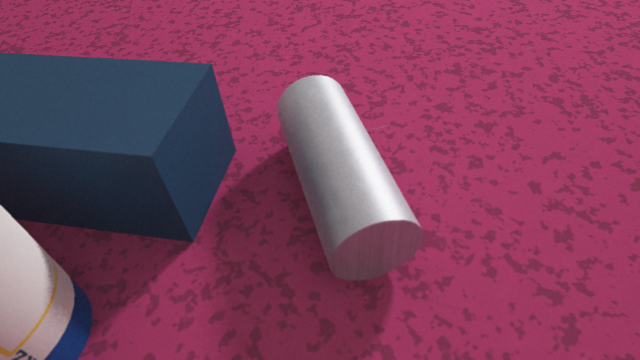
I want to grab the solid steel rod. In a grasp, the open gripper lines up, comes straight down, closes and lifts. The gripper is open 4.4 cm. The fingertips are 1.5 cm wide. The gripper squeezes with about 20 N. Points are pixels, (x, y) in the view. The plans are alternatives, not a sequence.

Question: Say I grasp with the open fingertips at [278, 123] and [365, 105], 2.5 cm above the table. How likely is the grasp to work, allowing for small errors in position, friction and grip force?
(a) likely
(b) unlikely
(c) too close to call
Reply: b

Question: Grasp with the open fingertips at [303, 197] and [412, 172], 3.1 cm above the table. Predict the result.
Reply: It slips out of the fingers as they lift.

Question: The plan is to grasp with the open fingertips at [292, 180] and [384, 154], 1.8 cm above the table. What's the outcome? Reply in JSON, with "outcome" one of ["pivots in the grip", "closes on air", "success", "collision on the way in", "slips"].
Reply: {"outcome": "success"}

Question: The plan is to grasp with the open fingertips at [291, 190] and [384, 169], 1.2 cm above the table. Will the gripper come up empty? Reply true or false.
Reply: false
